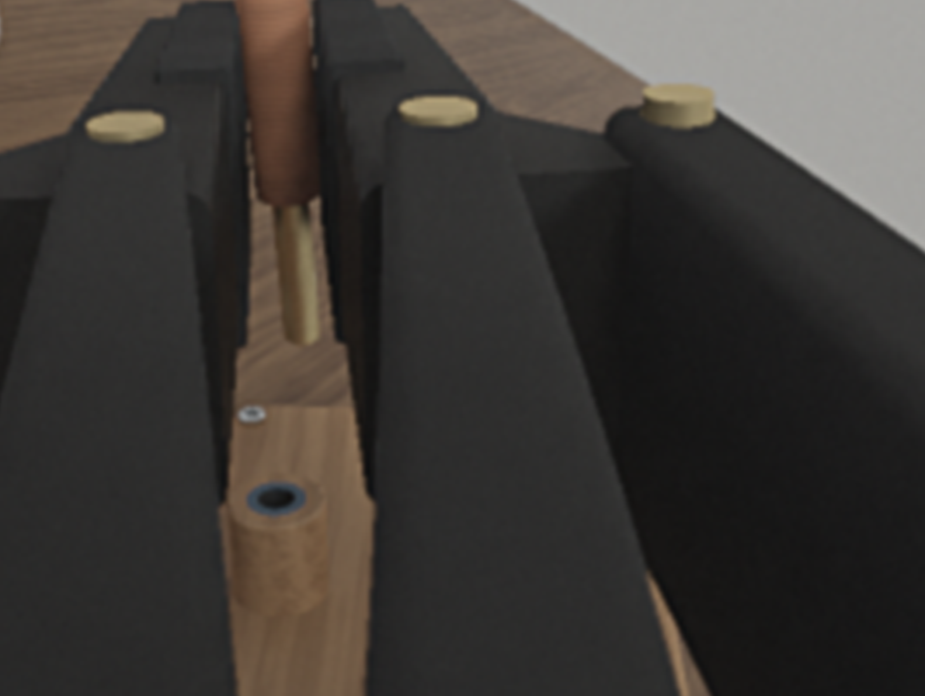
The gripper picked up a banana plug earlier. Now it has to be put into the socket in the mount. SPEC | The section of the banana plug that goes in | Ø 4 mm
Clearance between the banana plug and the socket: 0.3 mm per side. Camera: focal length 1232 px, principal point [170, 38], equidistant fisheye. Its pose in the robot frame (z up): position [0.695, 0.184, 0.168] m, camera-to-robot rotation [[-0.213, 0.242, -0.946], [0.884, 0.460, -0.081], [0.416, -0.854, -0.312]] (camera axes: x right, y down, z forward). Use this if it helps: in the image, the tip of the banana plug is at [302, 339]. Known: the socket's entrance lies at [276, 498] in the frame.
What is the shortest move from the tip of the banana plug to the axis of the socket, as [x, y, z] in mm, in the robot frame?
[-2.8, -3.7, -2.2]

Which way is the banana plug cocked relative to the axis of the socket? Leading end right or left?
right

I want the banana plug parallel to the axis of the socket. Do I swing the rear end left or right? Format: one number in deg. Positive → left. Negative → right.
-2

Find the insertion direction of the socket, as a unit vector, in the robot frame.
[0.00, 0.50, -0.87]

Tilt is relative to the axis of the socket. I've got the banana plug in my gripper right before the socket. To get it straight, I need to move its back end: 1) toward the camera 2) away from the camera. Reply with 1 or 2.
2

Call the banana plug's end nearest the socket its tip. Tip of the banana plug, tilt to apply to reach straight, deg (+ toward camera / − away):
5°

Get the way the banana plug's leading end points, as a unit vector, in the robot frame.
[-0.09, 0.51, -0.85]

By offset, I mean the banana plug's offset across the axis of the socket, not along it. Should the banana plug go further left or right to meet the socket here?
left

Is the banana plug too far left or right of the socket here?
right

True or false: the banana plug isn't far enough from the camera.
True

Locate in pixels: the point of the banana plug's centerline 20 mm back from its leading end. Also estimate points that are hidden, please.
[287, 174]

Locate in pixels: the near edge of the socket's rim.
[276, 509]

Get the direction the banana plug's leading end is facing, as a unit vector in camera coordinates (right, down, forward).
[0.12, 0.94, 0.31]

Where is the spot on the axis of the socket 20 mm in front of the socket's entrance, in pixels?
[268, 354]

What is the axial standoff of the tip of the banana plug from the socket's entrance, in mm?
24 mm

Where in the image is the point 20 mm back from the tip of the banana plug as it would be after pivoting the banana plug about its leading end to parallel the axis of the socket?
[293, 167]

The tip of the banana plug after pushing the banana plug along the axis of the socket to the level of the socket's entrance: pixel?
[309, 513]
